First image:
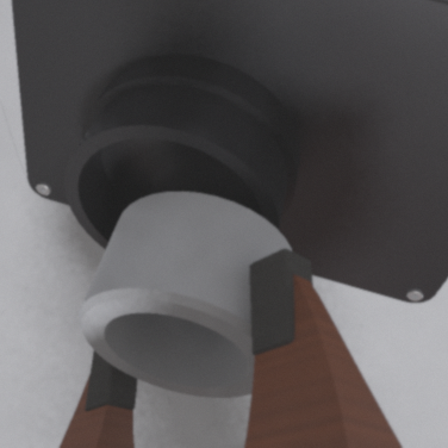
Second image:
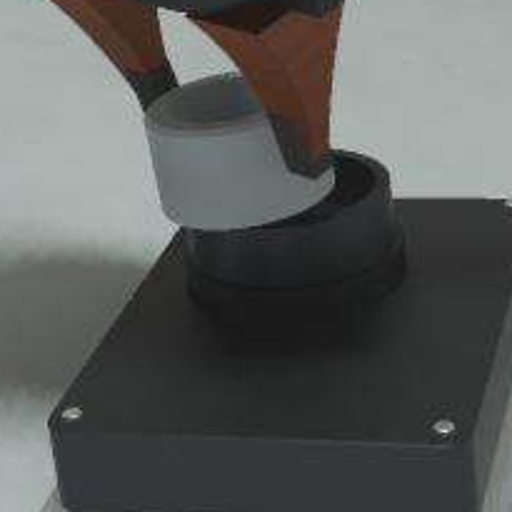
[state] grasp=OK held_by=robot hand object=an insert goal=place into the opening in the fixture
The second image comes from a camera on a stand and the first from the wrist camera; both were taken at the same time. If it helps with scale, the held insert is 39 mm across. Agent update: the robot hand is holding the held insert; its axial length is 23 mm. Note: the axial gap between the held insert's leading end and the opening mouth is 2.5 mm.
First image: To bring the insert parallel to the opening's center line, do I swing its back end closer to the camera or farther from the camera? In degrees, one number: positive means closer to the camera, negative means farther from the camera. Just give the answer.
3.9
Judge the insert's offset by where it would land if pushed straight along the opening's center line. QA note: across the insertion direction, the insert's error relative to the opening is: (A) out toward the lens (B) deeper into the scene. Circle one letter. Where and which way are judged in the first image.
B
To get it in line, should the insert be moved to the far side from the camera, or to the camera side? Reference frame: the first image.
To the camera side, 5.5 mm.
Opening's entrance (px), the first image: [168, 213]
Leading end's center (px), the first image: [204, 252]
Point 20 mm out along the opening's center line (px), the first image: [137, 292]
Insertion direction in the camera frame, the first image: [0.21, -0.61, 0.76]
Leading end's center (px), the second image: [248, 192]
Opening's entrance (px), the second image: [286, 186]
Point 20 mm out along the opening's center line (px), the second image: [277, 103]
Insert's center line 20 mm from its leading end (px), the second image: [232, 109]
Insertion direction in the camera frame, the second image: [0.10, 0.93, 0.34]
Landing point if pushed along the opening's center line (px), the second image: [249, 202]
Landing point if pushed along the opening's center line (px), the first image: [206, 243]
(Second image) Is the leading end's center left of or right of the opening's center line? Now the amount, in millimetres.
Left, 8.7 mm
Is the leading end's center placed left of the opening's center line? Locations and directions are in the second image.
Yes
